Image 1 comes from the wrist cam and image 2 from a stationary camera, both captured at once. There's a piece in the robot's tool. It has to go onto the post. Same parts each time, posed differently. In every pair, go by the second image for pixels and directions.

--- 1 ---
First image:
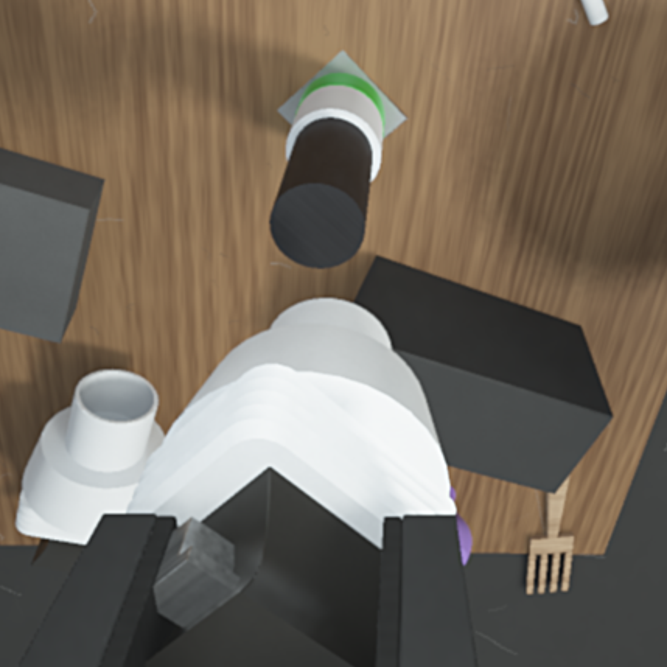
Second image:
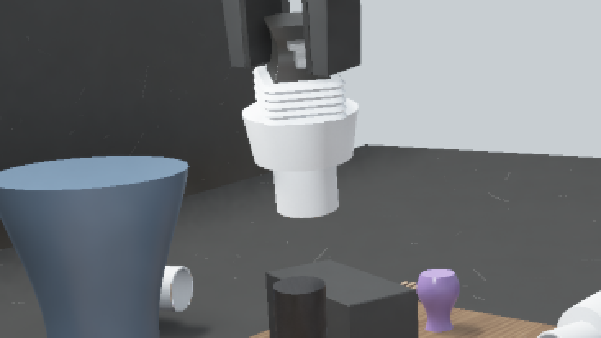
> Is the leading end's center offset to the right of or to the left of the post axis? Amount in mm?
right, 5 mm
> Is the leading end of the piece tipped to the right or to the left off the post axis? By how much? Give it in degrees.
right, 1.8 degrees
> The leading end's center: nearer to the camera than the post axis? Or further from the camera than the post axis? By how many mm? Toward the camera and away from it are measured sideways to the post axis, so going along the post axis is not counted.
further, 13 mm
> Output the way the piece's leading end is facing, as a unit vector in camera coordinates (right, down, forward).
[0.02, 0.95, 0.33]

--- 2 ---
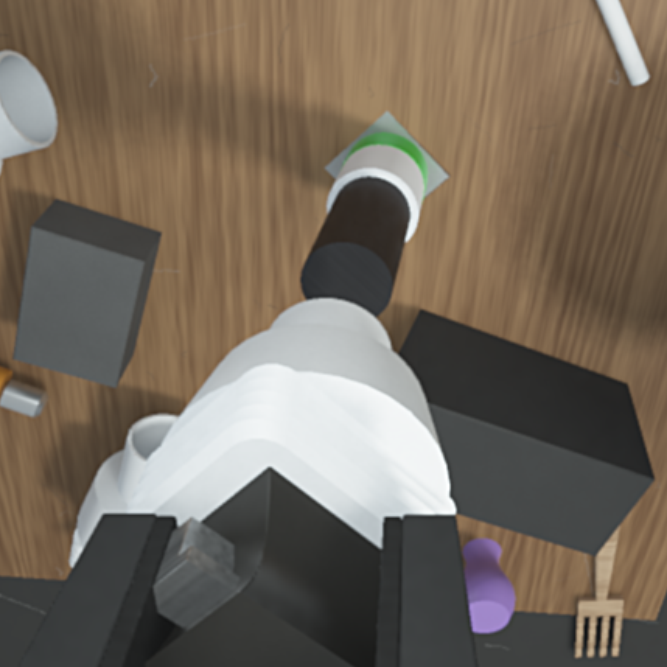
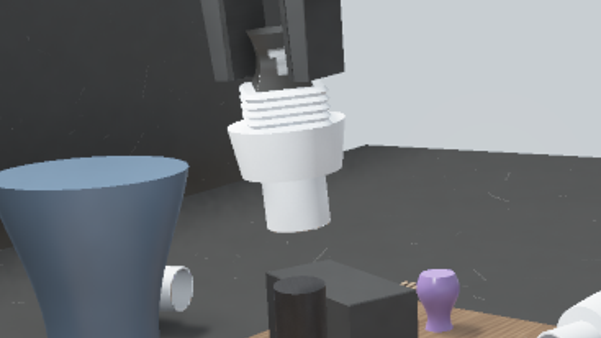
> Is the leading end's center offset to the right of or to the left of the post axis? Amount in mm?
right, 1 mm
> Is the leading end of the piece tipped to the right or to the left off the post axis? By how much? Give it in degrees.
right, 4.2 degrees
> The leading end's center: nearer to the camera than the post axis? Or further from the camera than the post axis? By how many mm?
further, 2 mm
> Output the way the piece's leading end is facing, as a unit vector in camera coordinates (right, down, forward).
[0.08, 0.97, 0.24]

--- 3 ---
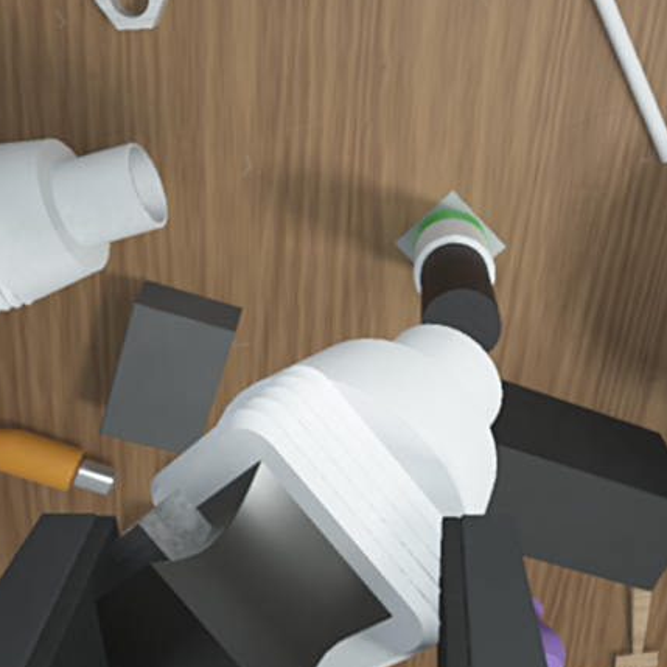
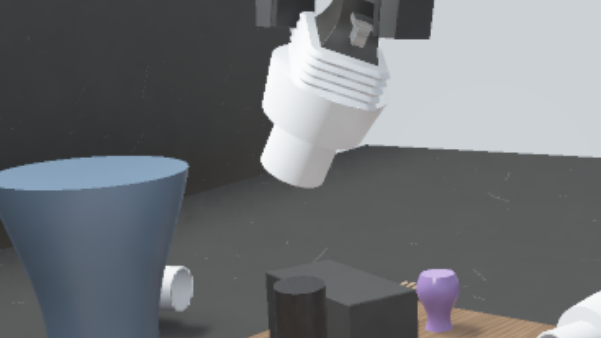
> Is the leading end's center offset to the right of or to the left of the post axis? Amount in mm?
left, 1 mm
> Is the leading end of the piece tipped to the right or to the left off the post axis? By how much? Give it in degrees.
left, 22.4 degrees
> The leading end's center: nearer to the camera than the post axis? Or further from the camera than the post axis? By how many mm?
nearer, 11 mm
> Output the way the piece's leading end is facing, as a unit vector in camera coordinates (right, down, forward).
[-0.41, 0.82, 0.39]

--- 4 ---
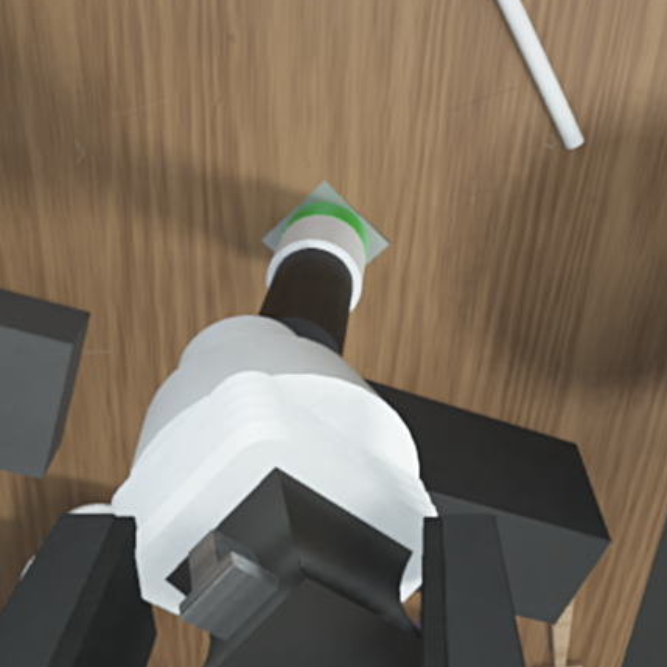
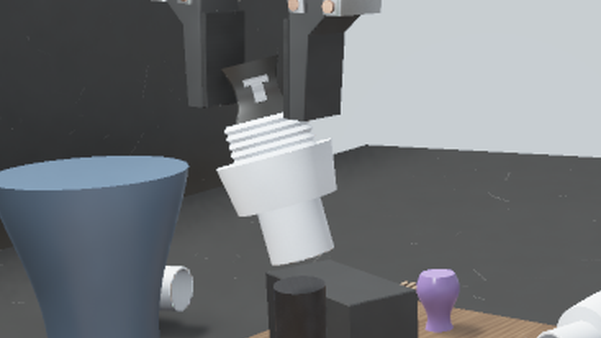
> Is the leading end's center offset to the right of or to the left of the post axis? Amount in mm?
right, 2 mm
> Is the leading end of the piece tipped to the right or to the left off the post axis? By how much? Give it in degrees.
right, 13.0 degrees
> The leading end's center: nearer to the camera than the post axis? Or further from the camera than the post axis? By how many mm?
nearer, 9 mm
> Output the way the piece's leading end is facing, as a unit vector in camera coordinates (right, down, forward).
[0.25, 0.96, 0.11]

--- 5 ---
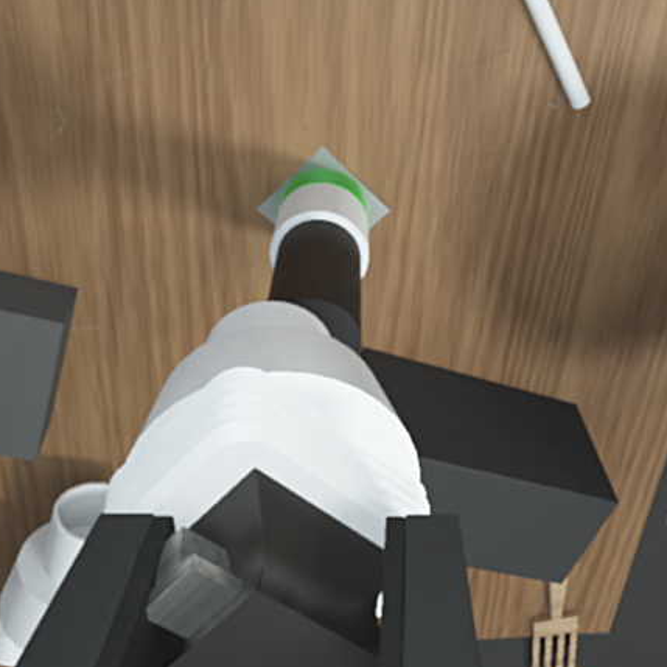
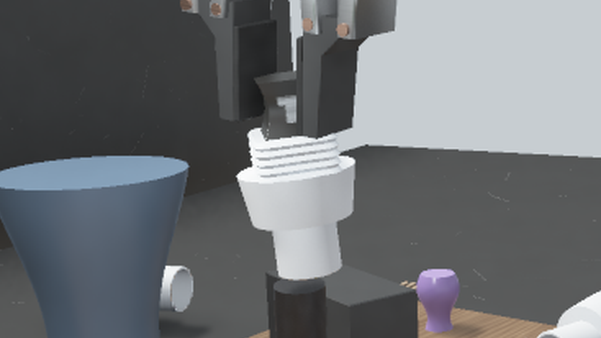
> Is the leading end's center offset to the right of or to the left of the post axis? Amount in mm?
right, 5 mm
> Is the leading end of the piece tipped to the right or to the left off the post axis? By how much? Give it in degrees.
right, 5.1 degrees
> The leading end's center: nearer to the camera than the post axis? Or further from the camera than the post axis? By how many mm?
nearer, 6 mm
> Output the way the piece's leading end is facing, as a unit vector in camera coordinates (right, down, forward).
[0.10, 0.97, 0.23]

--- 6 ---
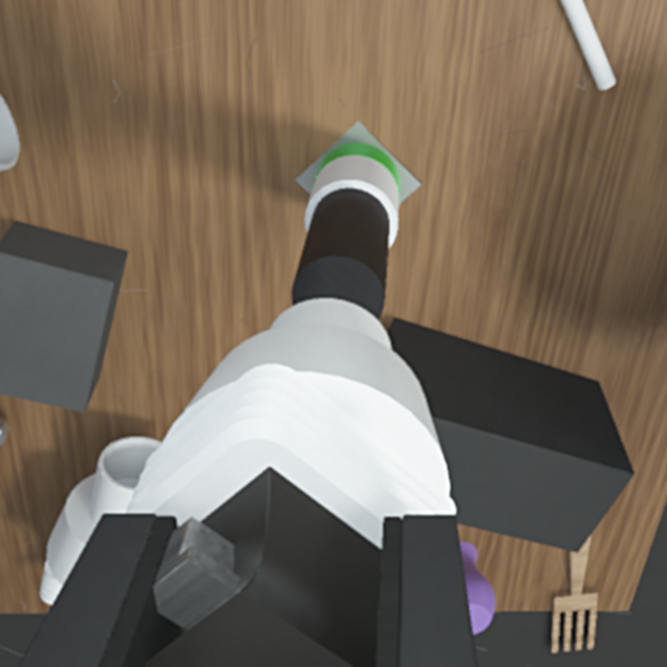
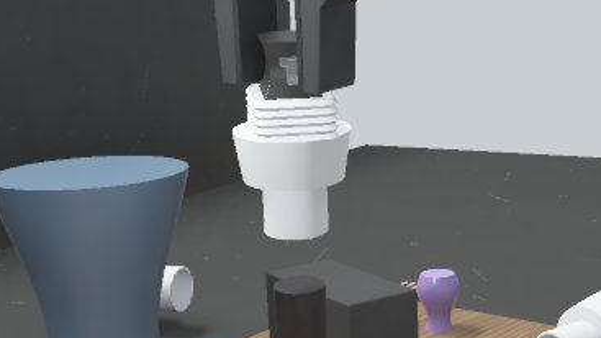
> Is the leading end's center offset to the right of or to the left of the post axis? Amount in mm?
0 mm
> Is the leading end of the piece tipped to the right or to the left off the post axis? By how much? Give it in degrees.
0.0 degrees
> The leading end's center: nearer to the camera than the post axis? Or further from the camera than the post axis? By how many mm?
0 mm
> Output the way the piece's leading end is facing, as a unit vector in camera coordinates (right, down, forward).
[0.00, 0.96, 0.28]
